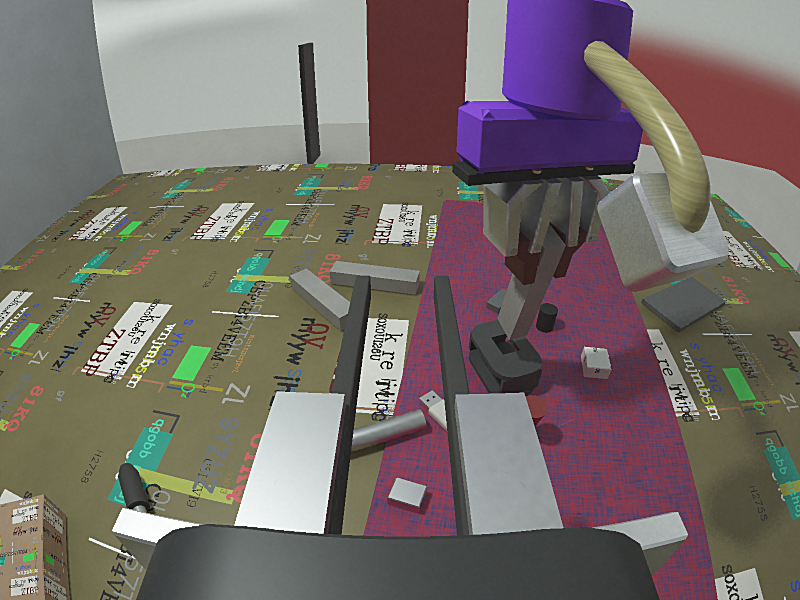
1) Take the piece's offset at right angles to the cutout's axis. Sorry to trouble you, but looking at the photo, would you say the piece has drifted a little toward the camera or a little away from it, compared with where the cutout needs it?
toward
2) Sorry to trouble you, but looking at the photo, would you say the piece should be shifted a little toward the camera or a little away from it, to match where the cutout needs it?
away
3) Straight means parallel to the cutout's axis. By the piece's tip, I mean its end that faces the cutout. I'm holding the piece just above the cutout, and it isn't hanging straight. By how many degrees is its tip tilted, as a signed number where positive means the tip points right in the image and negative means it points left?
-7°
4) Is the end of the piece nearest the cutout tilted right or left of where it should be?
left
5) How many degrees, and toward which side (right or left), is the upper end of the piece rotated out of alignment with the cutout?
7° to the right
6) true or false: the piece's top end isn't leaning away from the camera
true
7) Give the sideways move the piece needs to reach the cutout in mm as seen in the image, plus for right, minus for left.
-2.3 mm
